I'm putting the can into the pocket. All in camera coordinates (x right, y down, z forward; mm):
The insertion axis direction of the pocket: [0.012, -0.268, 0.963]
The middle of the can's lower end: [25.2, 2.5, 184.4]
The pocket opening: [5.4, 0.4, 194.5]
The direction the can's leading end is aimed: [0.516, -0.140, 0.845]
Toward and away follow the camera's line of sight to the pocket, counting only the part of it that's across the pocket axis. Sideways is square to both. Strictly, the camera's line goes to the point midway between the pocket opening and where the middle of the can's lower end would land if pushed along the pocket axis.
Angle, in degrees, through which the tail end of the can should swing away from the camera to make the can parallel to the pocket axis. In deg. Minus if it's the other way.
14.0
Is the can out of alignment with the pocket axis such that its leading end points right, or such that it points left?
right
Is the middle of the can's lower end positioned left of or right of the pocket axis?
right
